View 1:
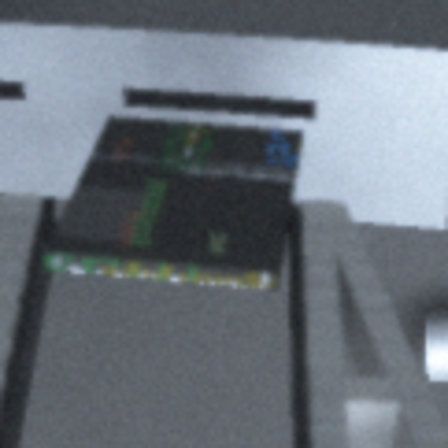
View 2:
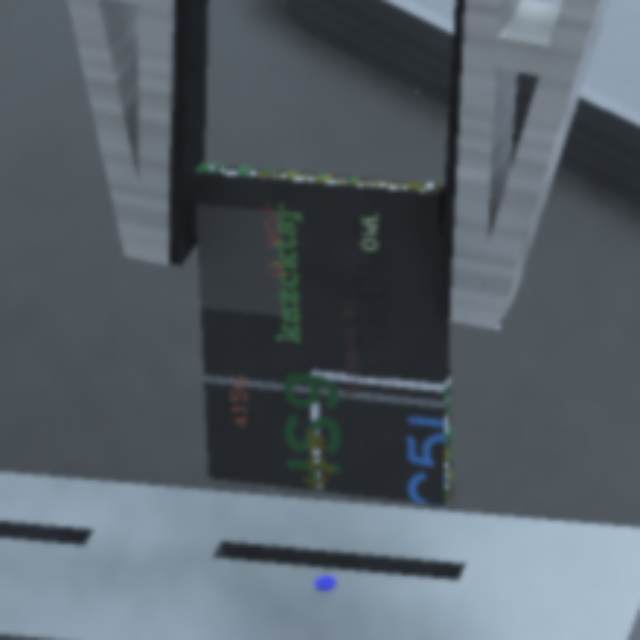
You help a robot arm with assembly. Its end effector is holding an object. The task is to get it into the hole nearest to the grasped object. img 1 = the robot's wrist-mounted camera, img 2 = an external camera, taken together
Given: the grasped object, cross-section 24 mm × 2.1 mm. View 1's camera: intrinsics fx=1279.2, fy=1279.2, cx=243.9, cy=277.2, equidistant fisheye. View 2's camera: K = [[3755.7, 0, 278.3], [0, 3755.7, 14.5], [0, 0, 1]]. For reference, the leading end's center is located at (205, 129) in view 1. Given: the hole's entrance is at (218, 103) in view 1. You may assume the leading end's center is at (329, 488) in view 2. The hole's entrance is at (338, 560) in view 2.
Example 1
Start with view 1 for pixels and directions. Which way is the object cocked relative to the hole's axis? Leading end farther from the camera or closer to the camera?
Farther
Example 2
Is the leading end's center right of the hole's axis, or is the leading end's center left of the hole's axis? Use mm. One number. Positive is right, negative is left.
-0.7
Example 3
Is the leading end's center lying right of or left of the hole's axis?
Left
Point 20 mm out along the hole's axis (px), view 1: (191, 196)
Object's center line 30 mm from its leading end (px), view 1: (163, 261)
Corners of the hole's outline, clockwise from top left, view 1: (122, 87), (316, 100), (315, 120), (123, 106)
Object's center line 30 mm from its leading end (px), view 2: (319, 197)
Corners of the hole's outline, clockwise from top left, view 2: (221, 540), (466, 563), (458, 580), (211, 557)
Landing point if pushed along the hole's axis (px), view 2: (336, 554)
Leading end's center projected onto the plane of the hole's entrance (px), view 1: (215, 96)
